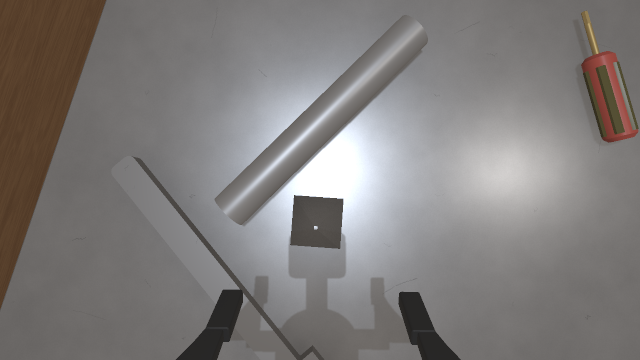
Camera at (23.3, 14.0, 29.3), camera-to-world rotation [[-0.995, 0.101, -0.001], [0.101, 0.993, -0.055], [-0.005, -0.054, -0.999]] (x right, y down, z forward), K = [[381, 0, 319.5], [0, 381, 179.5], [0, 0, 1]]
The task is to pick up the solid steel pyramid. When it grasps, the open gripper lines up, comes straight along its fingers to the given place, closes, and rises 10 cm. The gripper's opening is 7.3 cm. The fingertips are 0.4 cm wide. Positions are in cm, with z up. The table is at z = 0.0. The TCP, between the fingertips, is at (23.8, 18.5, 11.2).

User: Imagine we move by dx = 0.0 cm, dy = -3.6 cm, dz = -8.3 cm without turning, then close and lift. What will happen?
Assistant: It's held firmly, and lifts cleanly.
